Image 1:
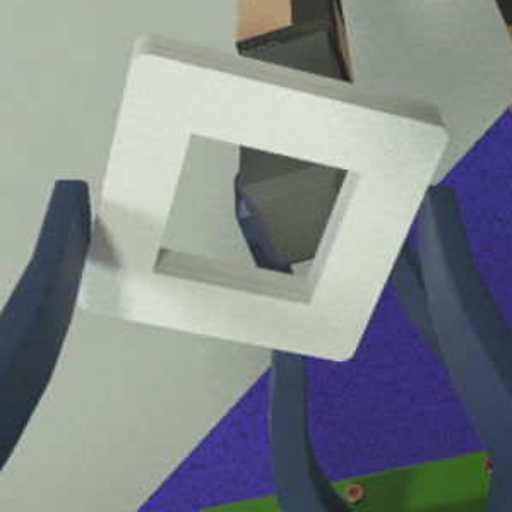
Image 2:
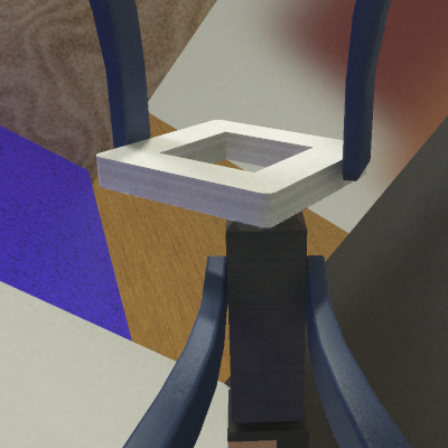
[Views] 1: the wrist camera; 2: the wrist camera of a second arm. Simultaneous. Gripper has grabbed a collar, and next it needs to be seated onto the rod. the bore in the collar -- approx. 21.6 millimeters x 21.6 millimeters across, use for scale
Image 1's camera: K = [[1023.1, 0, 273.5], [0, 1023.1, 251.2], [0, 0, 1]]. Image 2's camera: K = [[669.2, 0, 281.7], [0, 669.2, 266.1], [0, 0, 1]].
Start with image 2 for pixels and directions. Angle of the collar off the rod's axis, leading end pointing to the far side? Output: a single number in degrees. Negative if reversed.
1
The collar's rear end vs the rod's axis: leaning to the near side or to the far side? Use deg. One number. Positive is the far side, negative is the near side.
-1
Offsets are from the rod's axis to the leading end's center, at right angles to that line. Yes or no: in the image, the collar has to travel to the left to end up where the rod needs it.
No
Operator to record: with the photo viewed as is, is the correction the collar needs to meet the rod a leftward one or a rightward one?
Rightward
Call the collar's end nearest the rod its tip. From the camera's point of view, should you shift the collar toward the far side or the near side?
The near side
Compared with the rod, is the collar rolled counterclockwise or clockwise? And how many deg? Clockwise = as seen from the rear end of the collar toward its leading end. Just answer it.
35° clockwise
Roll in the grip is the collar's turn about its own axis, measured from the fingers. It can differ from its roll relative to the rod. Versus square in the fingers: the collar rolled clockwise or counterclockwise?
clockwise
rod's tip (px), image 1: [306, 224]
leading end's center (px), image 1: [253, 198]
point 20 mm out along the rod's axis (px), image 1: [311, 316]
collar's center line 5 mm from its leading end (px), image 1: [253, 219]
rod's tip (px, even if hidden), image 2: [264, 206]
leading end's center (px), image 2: [238, 179]
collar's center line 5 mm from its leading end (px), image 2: [238, 155]
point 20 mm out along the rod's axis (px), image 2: [263, 99]
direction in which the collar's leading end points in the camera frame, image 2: [-0.03, 0.91, 0.42]
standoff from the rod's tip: 3 mm
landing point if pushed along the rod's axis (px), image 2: [238, 194]
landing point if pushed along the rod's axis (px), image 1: [253, 186]
